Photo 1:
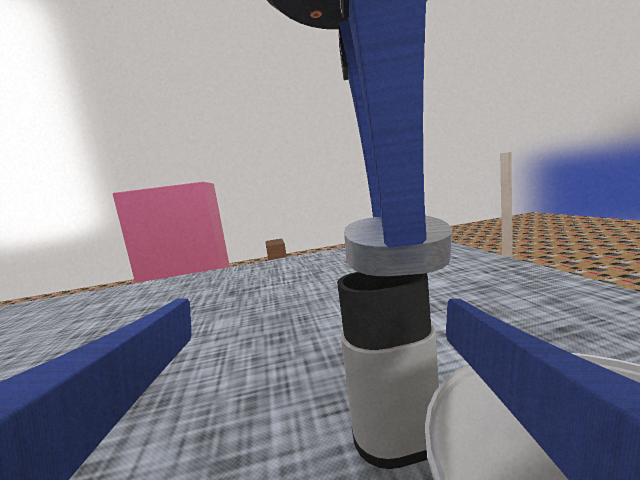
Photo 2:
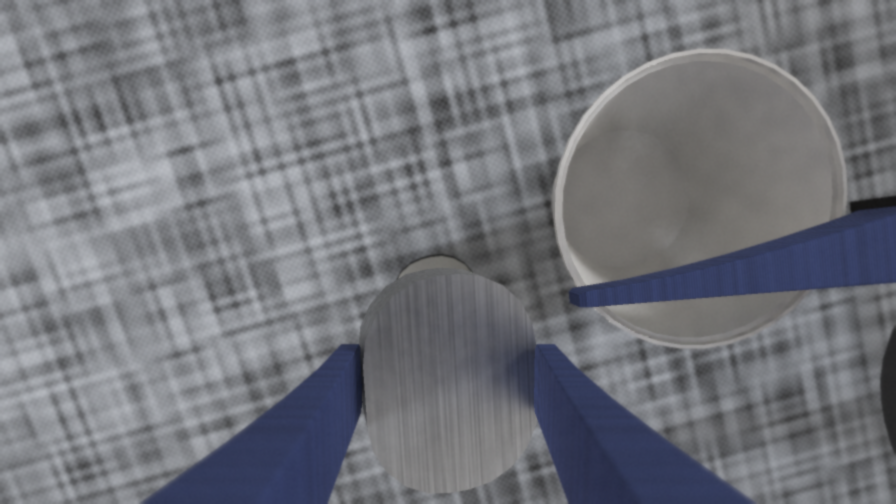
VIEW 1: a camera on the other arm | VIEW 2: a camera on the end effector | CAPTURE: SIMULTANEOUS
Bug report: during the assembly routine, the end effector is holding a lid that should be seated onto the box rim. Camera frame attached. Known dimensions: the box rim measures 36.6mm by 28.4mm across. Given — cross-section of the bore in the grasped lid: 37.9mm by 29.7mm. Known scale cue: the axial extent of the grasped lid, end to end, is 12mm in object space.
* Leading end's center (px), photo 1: (396,256)
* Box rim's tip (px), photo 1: (381,277)
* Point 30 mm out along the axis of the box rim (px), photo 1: (374,205)
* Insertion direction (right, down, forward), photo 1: [0.13, 0.97, 0.19]
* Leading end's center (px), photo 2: (440,366)
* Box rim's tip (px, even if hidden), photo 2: (448,384)
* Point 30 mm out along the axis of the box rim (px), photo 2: (457,451)
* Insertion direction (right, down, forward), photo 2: [-0.04, -0.12, 0.99]
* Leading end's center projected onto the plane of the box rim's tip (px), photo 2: (439,354)
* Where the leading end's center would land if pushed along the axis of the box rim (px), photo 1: (397,274)
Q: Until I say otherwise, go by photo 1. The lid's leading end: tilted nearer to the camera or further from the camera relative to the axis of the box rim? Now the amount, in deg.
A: 11° further
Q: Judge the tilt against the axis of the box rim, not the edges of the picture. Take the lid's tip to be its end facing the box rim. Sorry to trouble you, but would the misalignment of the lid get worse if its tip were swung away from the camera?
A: Yes
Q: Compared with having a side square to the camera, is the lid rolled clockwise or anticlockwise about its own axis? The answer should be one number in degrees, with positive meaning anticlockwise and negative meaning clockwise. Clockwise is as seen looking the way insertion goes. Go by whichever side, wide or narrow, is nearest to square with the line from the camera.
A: +12
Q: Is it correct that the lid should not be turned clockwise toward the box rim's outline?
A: Yes
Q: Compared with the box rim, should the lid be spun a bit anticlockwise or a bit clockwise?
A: anticlockwise
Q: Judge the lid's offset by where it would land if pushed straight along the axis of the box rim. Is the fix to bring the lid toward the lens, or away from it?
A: Toward the lens, 3.0 mm.
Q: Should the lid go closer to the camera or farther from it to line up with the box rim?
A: Closer
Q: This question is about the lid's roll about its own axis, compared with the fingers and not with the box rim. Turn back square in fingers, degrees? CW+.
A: +3°
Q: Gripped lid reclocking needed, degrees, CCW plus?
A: -3°
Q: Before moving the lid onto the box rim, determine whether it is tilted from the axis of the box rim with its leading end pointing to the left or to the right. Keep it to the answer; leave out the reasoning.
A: Left
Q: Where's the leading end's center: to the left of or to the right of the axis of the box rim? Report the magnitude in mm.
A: 6.7 mm right
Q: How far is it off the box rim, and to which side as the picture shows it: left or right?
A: 6.7 mm to the right
